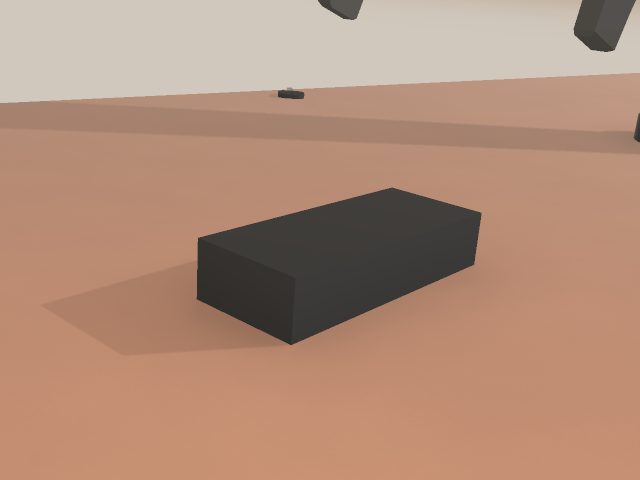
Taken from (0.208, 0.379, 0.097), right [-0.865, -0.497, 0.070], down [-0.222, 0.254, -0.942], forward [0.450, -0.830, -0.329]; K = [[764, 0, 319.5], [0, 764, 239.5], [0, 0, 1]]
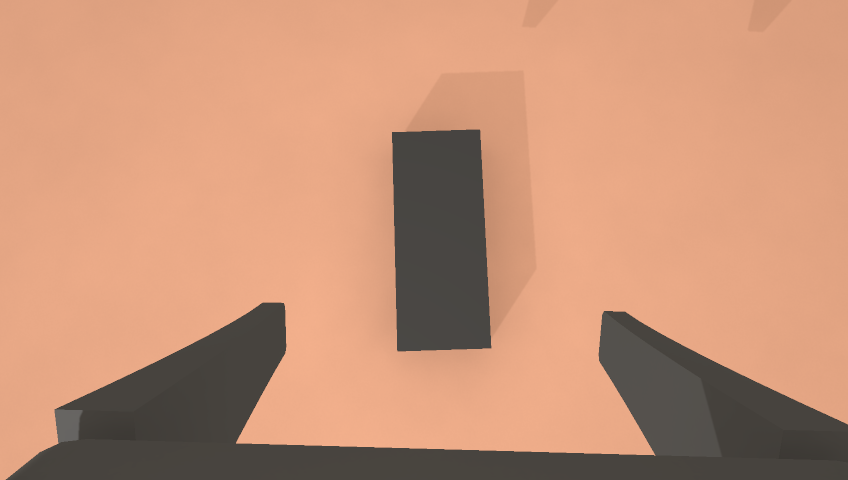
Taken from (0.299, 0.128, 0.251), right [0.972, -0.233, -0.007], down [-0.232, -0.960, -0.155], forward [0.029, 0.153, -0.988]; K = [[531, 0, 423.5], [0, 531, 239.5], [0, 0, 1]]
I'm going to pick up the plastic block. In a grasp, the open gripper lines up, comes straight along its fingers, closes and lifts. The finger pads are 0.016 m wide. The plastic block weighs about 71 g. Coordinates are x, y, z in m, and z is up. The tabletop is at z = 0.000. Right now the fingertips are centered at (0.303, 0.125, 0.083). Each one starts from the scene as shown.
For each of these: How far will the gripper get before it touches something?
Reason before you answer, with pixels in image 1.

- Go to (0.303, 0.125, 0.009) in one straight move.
Path of the gripper's tip: (447, 26) to (423, 232)
Height above the table: 0.083 m to 0.009 m
Nothing is in the way.
Answer: All the way

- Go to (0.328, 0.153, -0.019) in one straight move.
Path of the gripper's tip: (447, 26) to (323, 310)
Height above the table: 0.083 m to -0.019 m
After 0.086 m, a finger hits the table at (261, 218).
Answer: About 0.086 m

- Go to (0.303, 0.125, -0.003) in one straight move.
Path of the gripper's tip: (447, 26) to (419, 264)
Height above the table: 0.083 m to -0.003 m
After 0.082 m, a finger hits the table at (328, 217).
Answer: About 0.082 m
